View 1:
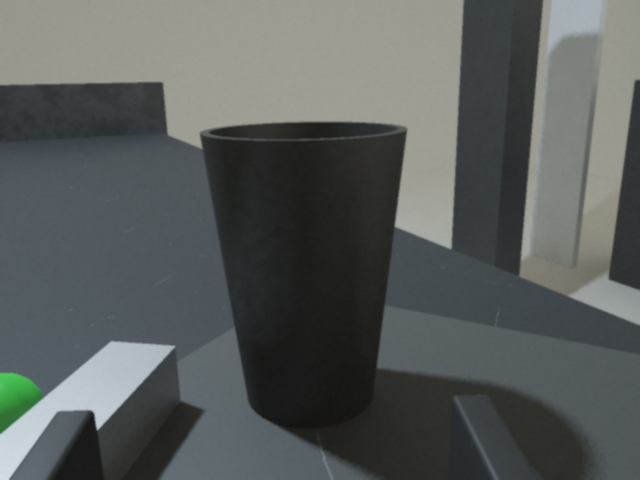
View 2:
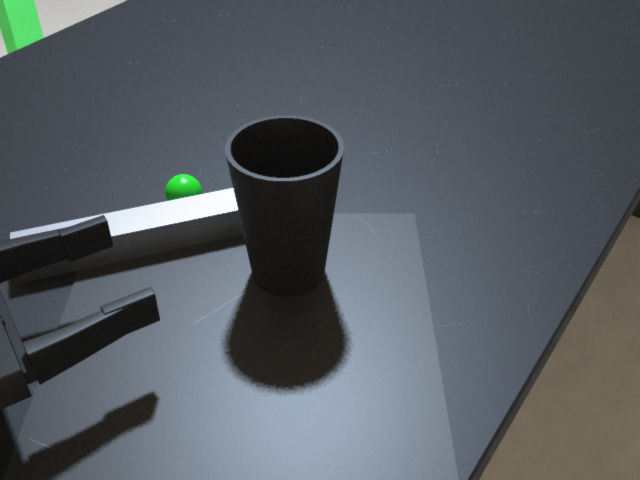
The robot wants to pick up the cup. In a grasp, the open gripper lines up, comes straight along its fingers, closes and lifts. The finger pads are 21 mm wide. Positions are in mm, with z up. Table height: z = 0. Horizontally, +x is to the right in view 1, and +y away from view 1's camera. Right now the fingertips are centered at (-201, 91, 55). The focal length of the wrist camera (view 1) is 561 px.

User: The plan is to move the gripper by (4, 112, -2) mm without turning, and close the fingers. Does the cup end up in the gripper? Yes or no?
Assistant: Yes

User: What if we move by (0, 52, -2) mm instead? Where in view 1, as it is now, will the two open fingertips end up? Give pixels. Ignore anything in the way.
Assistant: (166, 353) and (411, 344)
